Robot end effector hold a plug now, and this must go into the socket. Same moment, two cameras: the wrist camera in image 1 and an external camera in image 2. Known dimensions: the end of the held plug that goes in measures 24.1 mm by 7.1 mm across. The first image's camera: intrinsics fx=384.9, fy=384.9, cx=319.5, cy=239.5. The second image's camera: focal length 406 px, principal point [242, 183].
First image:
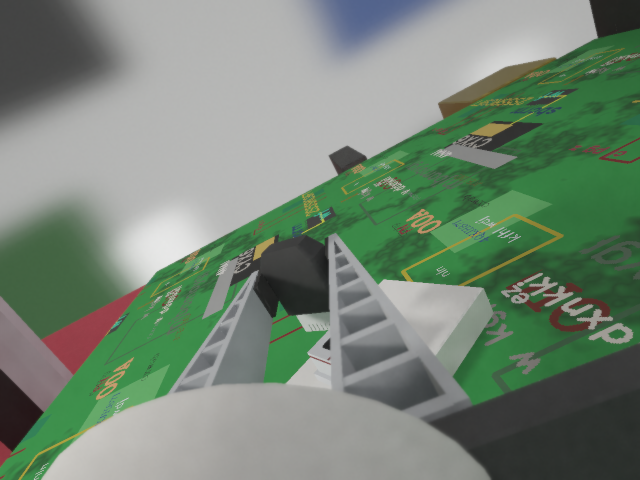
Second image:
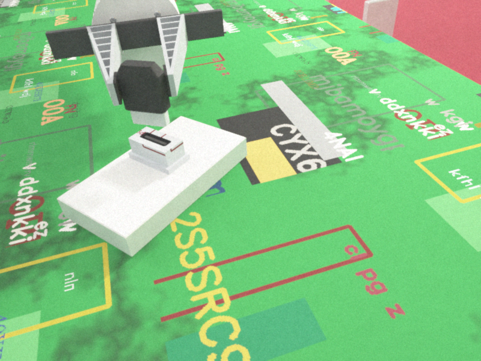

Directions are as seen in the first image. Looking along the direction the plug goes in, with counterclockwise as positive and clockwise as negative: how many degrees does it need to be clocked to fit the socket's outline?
-18°

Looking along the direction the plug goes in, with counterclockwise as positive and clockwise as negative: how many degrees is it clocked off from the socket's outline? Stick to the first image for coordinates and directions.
18°

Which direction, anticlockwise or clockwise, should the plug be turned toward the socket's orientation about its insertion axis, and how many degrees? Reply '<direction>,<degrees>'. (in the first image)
clockwise,18

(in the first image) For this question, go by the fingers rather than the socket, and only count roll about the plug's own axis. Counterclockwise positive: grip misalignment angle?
-29°

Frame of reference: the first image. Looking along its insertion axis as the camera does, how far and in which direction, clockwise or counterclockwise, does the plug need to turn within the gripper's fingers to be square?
It needs to turn 29° counterclockwise in the fingers.

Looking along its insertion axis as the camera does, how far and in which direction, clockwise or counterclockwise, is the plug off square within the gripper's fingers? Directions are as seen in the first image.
It's 29° clockwise off square in the fingers.
